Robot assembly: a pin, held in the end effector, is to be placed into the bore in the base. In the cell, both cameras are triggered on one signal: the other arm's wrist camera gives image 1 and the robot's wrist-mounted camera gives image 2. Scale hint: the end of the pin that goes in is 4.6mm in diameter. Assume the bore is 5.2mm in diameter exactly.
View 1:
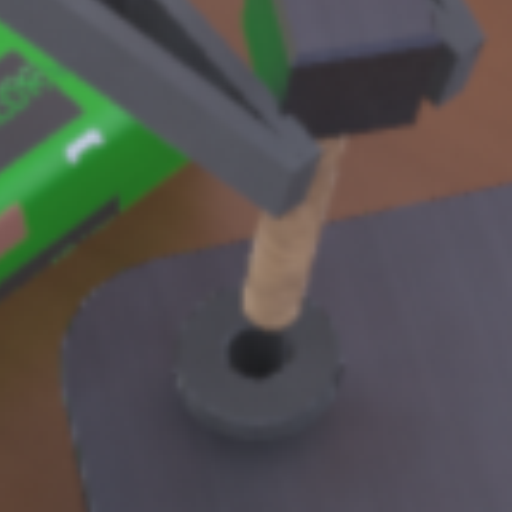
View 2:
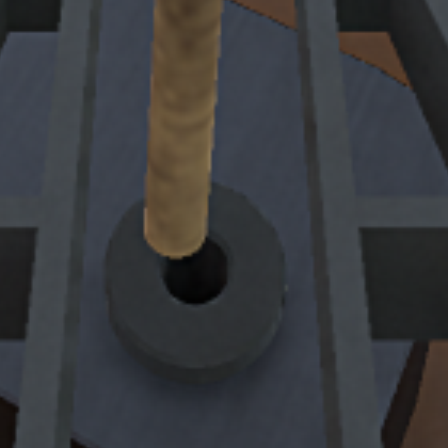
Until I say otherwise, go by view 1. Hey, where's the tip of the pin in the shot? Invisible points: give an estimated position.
(271, 301)
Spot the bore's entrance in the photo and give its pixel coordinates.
(257, 350)
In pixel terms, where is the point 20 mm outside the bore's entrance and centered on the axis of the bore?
(254, 208)
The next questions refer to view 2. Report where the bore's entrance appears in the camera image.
(195, 266)
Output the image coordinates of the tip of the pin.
(175, 229)
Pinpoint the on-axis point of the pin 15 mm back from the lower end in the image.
(183, 79)
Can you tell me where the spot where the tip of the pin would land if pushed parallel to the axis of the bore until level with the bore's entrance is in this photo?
(174, 267)
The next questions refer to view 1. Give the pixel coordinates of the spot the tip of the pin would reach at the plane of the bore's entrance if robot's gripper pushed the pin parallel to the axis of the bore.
(271, 338)
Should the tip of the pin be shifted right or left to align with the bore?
left
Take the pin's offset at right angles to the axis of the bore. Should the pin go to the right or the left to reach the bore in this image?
The left
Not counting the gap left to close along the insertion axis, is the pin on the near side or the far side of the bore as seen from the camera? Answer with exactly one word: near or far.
far
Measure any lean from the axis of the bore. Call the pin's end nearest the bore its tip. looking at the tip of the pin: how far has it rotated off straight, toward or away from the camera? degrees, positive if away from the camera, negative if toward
+9°
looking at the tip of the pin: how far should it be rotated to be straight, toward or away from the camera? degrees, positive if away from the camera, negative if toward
-9°
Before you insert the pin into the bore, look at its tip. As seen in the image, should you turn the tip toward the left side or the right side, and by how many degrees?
The right side, 6 degrees
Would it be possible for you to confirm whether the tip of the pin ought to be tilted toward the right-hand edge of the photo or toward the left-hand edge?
It ought to be tilted toward the right-hand edge.
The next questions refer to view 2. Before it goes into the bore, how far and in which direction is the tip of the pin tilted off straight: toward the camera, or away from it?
11° toward the camera
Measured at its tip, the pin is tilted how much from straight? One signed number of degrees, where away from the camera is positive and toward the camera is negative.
-11°
